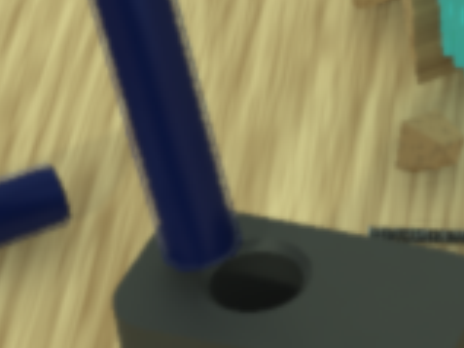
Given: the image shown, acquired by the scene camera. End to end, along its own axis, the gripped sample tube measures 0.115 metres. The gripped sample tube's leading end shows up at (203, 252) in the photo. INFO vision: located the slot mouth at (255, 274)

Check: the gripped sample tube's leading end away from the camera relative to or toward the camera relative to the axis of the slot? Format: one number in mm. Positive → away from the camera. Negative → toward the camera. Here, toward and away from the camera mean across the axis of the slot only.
6.8
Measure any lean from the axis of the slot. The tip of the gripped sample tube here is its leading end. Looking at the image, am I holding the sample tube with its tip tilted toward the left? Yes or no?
No
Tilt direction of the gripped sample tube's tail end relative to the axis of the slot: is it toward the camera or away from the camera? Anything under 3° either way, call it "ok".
away
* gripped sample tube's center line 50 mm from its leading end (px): (141, 29)
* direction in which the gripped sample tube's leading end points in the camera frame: [0.14, 0.88, 0.46]
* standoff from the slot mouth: 1.9 mm
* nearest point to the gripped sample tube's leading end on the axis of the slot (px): (254, 267)
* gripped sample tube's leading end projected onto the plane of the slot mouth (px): (204, 259)
